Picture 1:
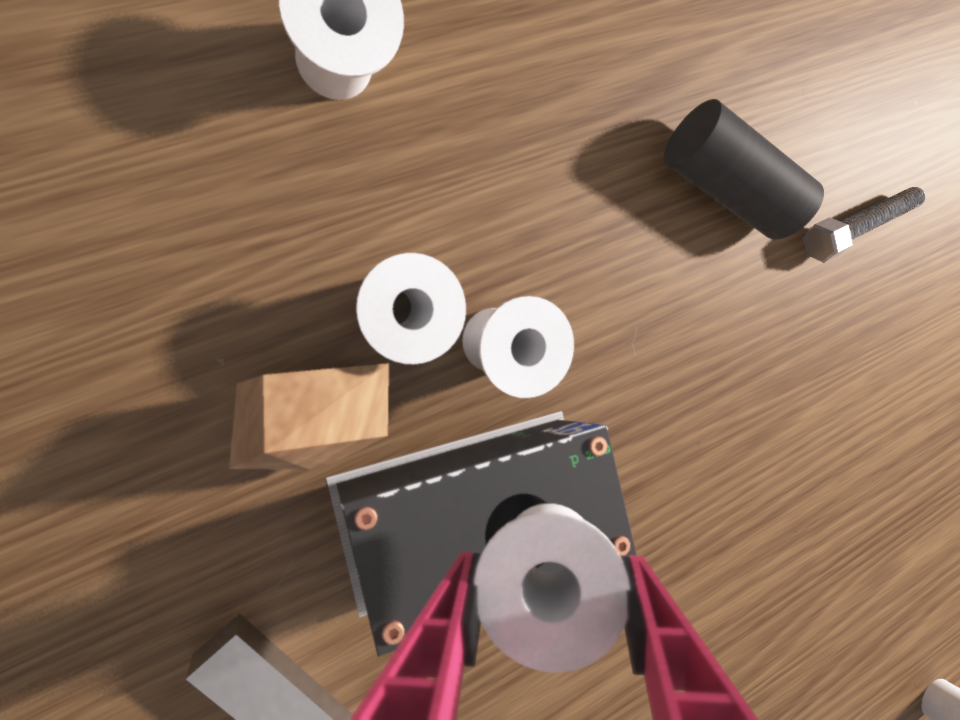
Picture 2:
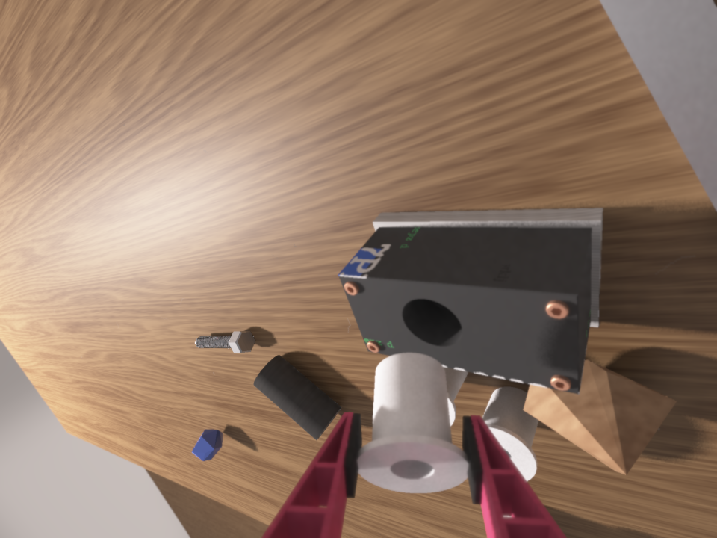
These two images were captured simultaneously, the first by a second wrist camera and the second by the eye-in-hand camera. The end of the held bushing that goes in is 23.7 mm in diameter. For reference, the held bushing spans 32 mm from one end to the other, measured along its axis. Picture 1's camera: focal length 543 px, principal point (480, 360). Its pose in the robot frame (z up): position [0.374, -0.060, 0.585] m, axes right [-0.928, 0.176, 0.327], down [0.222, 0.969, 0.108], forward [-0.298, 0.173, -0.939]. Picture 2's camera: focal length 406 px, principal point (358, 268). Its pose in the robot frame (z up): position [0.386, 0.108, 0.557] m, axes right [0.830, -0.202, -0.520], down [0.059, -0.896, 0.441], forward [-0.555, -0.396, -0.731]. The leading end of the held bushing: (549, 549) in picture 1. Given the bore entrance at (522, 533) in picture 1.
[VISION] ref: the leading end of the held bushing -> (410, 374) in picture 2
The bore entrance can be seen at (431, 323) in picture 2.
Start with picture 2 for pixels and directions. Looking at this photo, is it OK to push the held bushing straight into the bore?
Not yet. Swing the held bushing's tail end 23.2° left and 6.5° farther from the camera, pivoting on its leading end. Shift the held bushing 2 mm left and 1 mm closer to the camera. Then slide it straight in.
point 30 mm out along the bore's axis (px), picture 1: (565, 562)
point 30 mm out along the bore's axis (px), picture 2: (398, 384)
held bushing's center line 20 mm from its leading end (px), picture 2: (411, 429)
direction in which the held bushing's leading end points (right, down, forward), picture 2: [0.08, -0.64, 0.76]
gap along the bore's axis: 24 mm
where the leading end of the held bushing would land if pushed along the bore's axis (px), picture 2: (434, 327)
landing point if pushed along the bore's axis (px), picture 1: (517, 527)
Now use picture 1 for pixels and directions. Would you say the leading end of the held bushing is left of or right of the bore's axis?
left
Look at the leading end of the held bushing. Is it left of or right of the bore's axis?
left
